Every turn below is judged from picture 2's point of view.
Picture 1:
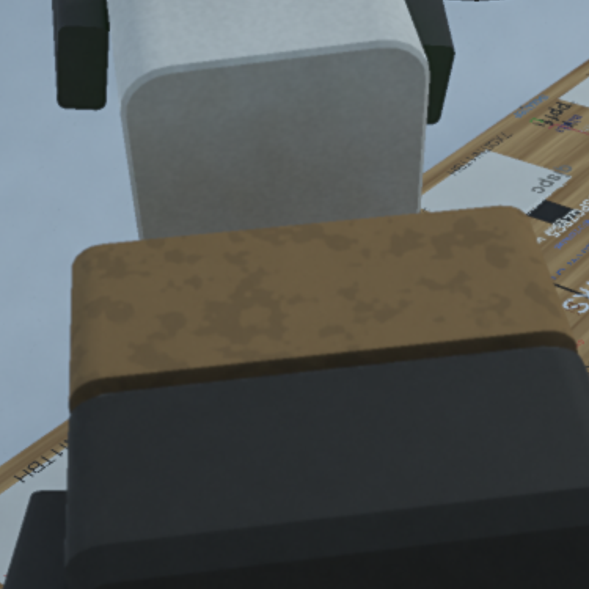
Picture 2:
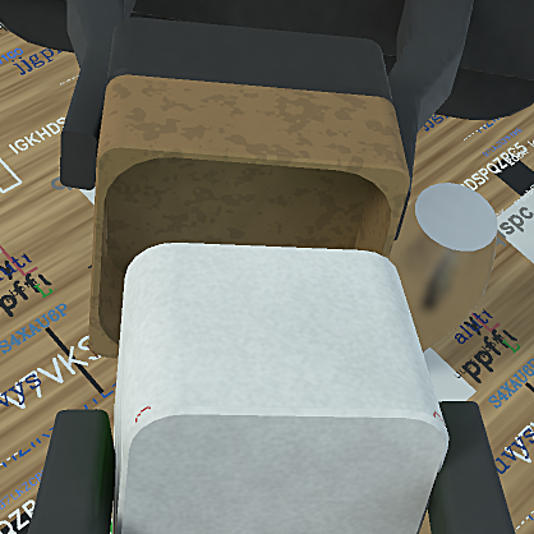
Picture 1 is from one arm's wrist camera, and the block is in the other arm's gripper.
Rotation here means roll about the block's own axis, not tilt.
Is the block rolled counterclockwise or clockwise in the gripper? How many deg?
9 degrees clockwise
